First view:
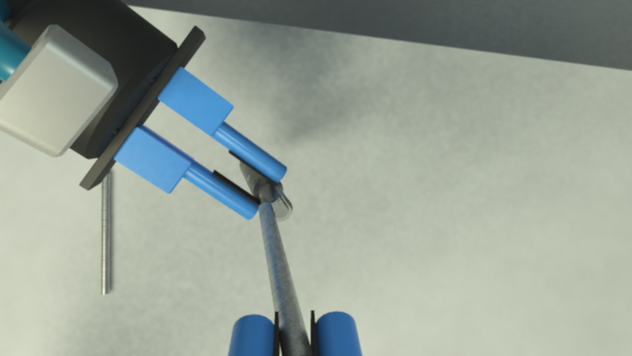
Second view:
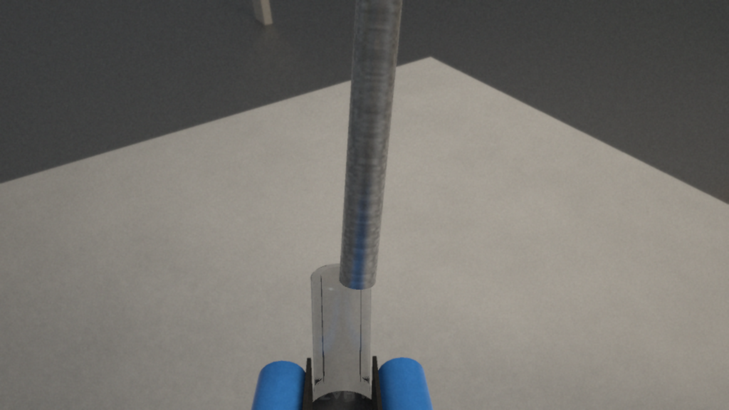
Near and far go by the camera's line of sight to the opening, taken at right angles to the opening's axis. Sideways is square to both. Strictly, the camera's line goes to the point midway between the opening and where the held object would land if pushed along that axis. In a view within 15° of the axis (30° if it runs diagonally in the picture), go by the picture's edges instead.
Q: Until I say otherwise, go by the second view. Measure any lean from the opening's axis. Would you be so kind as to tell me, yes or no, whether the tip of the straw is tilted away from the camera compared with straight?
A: Yes
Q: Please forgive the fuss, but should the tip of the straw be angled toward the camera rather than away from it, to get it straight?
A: Yes
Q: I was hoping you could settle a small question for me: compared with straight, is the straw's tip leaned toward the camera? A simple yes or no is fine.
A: No
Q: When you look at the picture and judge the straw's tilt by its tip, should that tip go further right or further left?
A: The tip should go further right.
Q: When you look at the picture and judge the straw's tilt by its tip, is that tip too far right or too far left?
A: The tip is too far left.
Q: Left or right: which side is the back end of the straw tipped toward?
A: Right
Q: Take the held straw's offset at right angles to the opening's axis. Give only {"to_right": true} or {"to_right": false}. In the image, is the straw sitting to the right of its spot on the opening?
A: {"to_right": true}
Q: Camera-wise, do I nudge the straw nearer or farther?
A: farther
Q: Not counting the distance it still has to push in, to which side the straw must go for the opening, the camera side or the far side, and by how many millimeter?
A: To the far side, 8.6 mm.
